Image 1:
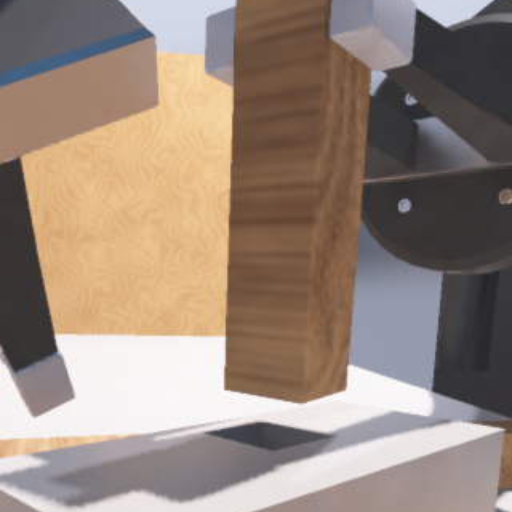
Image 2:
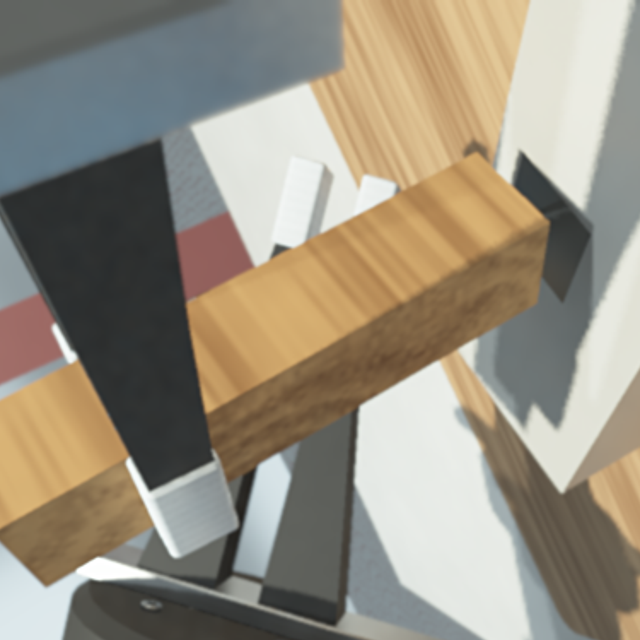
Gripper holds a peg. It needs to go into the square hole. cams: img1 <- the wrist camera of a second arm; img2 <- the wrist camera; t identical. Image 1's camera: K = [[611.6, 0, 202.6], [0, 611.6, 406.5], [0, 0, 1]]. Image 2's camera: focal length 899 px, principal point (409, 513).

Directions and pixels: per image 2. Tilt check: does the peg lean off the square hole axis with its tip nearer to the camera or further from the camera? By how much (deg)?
1 degree nearer
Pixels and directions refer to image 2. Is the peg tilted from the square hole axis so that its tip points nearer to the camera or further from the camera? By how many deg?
1 degree nearer
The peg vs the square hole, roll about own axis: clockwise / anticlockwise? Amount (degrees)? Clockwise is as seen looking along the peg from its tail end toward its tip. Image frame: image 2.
8 degrees anticlockwise
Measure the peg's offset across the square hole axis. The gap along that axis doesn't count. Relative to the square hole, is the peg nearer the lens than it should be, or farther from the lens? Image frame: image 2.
Nearer
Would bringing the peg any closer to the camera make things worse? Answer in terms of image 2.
Yes
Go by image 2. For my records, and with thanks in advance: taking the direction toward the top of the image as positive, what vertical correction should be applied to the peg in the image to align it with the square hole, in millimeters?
-3 mm
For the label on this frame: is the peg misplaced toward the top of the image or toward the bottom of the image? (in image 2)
Top
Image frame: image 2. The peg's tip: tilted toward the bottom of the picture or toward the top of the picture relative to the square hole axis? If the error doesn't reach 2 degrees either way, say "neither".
up
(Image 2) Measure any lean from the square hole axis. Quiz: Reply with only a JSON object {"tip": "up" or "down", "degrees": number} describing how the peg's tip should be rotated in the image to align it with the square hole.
{"tip": "down", "degrees": 3}
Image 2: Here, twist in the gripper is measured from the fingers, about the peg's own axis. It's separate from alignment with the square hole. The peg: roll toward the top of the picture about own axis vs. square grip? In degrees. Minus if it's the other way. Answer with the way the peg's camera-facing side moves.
0
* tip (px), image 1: (285, 390)
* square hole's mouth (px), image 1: (267, 434)
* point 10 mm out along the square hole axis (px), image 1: (269, 392)
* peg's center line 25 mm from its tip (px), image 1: (291, 283)
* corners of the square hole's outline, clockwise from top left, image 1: (202, 432), (263, 421), (333, 436), (272, 451)
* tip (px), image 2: (507, 230)
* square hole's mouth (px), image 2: (543, 230)
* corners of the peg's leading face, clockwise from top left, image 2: (476, 152), (549, 222), (537, 303), (472, 236)
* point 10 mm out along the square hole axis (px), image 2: (502, 250)
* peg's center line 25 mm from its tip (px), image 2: (398, 290)
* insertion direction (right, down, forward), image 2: [0.84, -0.47, 0.26]
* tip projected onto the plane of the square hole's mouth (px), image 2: (550, 209)
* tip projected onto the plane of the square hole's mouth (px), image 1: (283, 431)
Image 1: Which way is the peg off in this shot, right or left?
It's off to the right.
